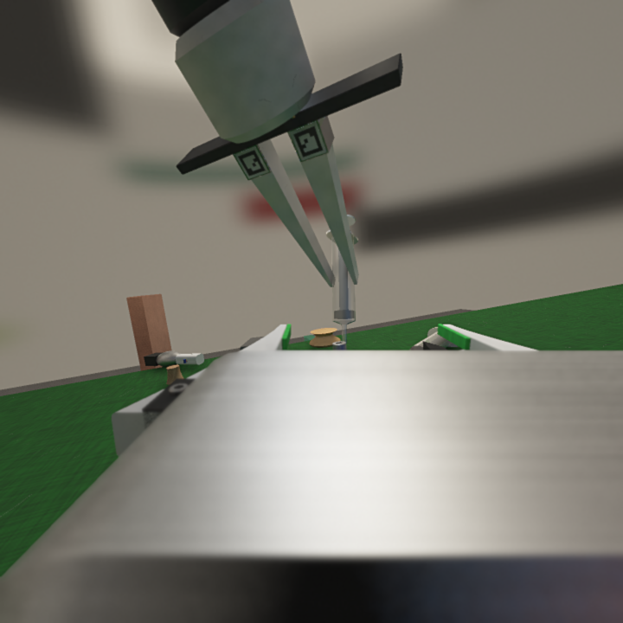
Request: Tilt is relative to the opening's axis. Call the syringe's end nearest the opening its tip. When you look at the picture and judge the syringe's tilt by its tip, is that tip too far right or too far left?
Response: The tip is too far left.

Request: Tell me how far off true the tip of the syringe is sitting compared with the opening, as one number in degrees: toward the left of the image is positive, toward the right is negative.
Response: 5°

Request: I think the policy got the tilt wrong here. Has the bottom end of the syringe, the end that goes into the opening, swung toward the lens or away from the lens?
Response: toward

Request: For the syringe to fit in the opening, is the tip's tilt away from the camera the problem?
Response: No

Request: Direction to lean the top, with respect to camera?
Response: Toward the camera.

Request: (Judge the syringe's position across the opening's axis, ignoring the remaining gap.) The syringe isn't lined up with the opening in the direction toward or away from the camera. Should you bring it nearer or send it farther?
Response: Farther

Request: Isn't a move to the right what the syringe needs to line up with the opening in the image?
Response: No

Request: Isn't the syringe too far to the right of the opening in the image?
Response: Yes

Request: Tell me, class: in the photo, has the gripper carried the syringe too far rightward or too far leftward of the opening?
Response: It has carried it too far rightward.
